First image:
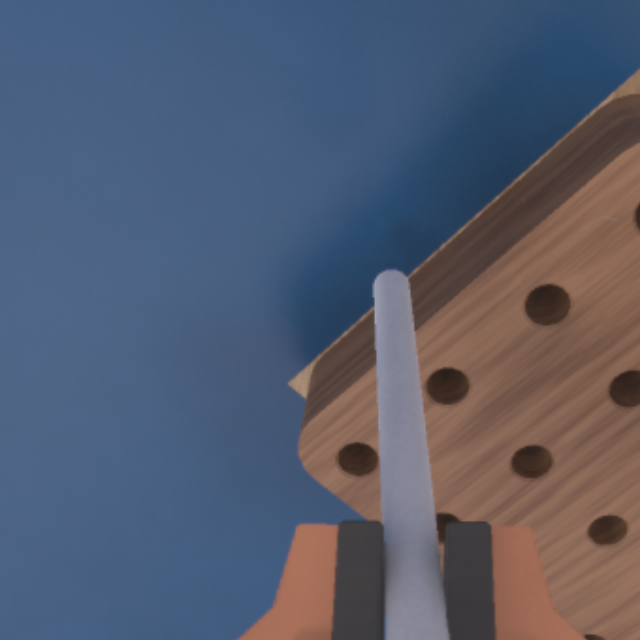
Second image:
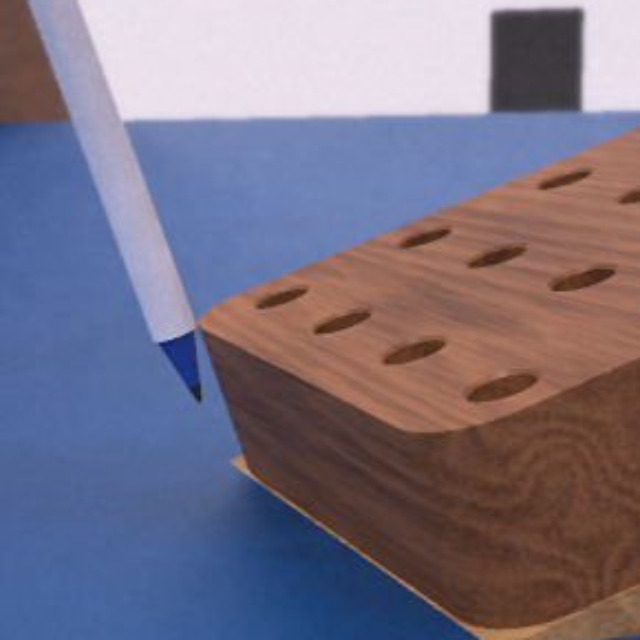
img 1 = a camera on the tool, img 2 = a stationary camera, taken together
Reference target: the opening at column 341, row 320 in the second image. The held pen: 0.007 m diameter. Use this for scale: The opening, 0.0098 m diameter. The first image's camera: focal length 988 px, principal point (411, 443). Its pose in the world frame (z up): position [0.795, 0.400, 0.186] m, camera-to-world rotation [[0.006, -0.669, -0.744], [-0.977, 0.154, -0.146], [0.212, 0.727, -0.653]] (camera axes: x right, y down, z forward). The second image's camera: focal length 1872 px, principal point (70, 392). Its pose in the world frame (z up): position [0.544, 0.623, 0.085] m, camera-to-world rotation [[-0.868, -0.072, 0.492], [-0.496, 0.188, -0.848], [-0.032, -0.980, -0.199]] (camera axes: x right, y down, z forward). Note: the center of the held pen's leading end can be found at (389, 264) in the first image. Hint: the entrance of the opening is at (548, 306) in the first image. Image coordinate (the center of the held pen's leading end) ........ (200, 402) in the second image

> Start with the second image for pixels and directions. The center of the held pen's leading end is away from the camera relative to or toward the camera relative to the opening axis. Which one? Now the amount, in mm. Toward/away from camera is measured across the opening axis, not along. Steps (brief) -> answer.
The second image: leading end at (200, 402), opening at (341, 320)
The first image: leading end at (389, 264), opening at (548, 306)
Let g be the gap along the axis, d the offset away from the second image's camera, and s the offset to the right in the second image
s ≈ -25.3 mm
In the second image it looks -5.2 mm out along the axis: 0.96 g + 0.27 d + 0.01 s = -5.2
In the first image it looks -29.4 mm across the axis (right is positive): 0.97 d + 0.23 s = -29.4
Solving: g = 1.7 mm, d = -24.3 mm
=> toward, 24.3 mm

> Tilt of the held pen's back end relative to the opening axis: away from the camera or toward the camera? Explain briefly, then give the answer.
If it were straight, the held pen would be seen about 73° from end-on
It's seen about 77° from end-on
Its back end leans 77 - 73 = 4° away from the camera, so its leading end points toward the camera
=> away

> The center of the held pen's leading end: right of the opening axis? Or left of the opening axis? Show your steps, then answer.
Leading end at (200, 402), opening at (341, 320)
Gap along the axis ≈ 1.7 mm
Pushed straight in, it lands at (203, 412)
Its miss has a component of 159.5 px left
Scale that way ≈ 6.29 px/mm
Offset = 159.5 / 6.29 = 25.4 mm
=> left
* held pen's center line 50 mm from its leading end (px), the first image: (398, 379)
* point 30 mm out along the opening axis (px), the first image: (564, 379)
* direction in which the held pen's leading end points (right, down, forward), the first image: [-0.05, -0.53, 0.85]
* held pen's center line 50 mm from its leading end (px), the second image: (87, 94)
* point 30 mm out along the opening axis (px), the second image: (285, 150)
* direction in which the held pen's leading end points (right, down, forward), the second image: [0.35, 0.92, 0.19]
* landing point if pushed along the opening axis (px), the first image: (390, 261)

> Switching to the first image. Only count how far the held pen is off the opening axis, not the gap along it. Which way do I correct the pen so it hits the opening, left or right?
right

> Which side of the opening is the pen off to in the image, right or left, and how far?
Left, 32.1 mm

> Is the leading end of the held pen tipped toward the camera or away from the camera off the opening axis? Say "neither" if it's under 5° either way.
neither

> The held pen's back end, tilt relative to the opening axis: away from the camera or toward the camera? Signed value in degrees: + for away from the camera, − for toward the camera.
-2
